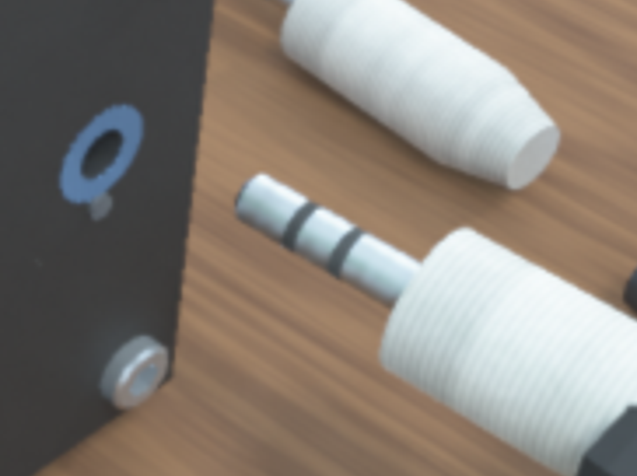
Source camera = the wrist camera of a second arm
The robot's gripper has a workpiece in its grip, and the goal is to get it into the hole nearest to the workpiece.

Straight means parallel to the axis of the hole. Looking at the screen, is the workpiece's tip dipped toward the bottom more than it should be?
Yes
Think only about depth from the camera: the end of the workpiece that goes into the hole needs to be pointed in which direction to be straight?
Away from the camera
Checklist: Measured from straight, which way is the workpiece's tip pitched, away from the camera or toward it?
The tip is pitched 4° toward the camera.
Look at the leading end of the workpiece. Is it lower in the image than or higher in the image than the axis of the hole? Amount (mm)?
Higher, 3.4 mm
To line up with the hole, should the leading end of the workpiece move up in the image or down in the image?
Down
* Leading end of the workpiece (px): (245, 194)
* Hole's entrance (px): (101, 154)
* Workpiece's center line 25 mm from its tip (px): (586, 391)
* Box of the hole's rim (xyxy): [79, 128, 123, 179]
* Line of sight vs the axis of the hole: 60°
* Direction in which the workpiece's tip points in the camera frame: [-0.71, -0.47, 0.53]
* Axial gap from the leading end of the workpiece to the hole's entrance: 10.4 mm
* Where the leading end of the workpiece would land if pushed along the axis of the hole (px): (132, 115)
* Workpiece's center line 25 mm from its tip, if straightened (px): (559, 414)
